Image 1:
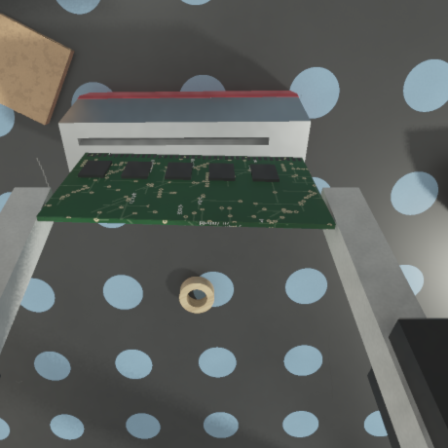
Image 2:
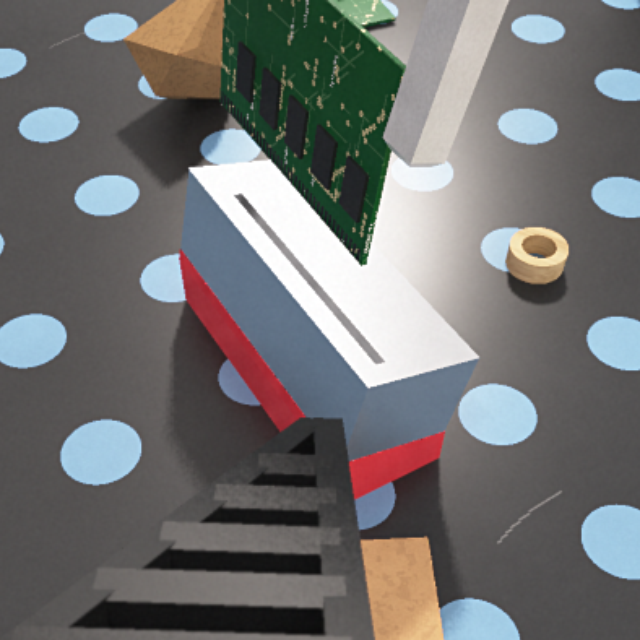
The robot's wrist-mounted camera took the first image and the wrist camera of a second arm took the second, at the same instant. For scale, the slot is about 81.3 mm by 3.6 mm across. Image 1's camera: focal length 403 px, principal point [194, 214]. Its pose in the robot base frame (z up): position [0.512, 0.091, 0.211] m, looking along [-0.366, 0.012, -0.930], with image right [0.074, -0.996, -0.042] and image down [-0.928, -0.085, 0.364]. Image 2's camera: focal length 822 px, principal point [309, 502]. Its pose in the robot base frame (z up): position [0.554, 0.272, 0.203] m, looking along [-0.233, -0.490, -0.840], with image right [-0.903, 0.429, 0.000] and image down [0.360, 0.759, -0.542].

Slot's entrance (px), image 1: [172, 141]
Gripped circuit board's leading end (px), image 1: [192, 156]
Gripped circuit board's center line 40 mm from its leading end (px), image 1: [185, 209]
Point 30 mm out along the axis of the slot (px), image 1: [165, 177]
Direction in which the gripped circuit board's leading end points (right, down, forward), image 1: [0.04, -0.49, 0.87]
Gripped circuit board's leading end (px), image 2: [286, 177]
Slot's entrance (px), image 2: [303, 271]
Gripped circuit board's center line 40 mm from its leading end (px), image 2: [305, 17]
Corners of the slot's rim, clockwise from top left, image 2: [232, 194], [242, 193], [386, 362], [375, 364]
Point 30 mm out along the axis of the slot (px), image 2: [326, 174]
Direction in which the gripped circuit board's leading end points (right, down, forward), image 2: [-0.13, 0.59, 0.79]
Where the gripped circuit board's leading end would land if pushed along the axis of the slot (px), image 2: [271, 254]
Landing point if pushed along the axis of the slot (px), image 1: [195, 129]
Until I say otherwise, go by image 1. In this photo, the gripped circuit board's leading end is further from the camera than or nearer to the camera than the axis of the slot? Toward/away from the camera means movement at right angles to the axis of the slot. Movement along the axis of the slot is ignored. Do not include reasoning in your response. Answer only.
Nearer
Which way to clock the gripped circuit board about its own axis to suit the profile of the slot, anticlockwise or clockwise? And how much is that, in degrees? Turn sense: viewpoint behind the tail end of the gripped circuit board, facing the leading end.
Anticlockwise, 1.4°
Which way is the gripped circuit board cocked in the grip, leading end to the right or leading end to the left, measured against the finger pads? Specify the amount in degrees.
Right, 2.5°
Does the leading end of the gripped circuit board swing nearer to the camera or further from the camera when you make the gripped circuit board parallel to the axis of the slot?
Nearer
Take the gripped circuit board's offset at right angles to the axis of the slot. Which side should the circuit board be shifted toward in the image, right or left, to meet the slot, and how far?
Left, 8.7 mm
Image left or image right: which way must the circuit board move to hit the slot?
Image left
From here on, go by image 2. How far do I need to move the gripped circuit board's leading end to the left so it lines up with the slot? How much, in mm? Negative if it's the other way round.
-10.0
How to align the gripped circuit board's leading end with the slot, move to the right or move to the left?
Right
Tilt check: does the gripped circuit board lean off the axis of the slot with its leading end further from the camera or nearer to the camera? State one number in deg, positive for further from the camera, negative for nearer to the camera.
3.6
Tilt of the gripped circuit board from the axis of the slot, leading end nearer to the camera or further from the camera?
Further
